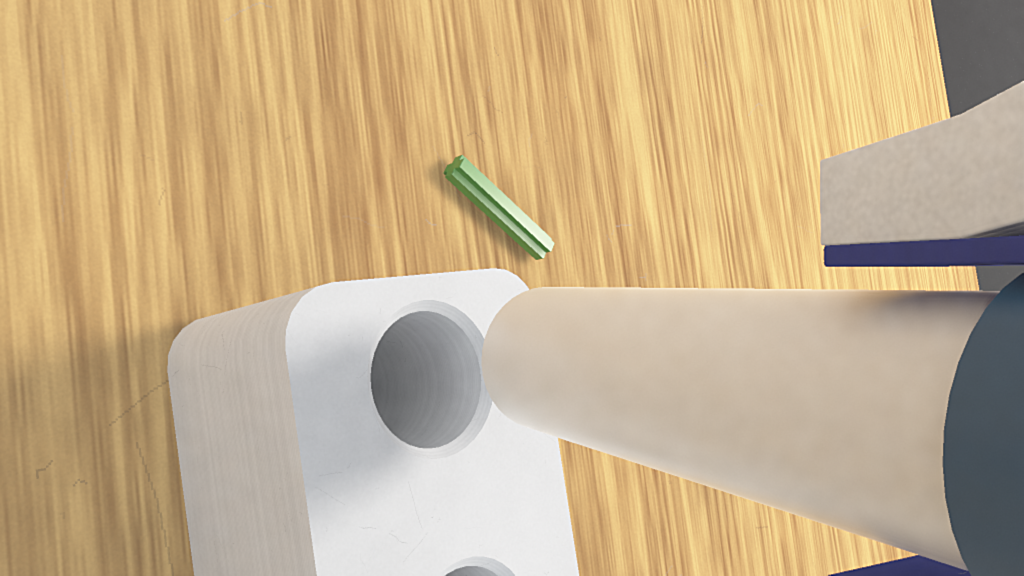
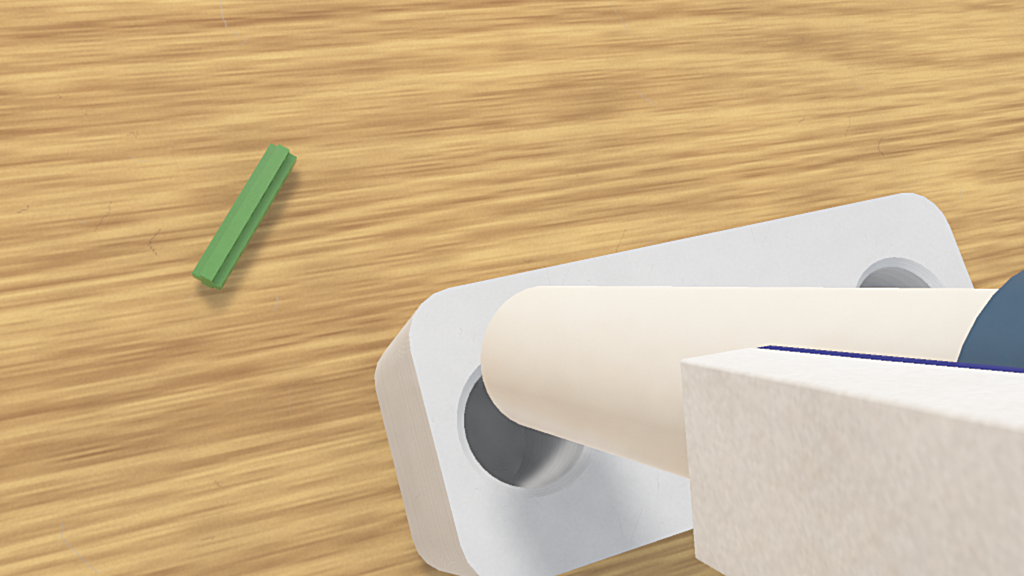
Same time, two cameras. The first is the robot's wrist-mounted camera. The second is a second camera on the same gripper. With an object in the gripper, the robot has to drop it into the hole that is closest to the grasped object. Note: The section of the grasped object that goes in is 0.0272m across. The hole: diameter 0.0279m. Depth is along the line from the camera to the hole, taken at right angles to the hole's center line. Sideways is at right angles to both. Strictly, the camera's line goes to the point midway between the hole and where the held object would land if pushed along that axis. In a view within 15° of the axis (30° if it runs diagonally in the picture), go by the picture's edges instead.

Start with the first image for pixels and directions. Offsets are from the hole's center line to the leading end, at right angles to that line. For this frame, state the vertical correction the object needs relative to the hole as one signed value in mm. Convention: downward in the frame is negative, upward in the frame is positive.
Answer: -1.8 mm
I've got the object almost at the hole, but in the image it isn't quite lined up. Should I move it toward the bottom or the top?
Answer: bottom
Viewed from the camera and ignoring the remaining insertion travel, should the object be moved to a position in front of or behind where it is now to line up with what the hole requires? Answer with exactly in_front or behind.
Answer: in_front
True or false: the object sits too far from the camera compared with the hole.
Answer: True
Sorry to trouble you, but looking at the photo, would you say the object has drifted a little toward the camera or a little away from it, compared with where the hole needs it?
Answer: away
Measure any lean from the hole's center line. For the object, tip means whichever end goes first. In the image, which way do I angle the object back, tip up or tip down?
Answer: Tip down
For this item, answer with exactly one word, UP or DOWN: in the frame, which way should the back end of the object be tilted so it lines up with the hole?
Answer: UP
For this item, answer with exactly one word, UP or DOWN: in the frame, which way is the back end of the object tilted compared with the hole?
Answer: DOWN
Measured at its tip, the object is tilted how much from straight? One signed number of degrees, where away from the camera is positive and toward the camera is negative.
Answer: +16°
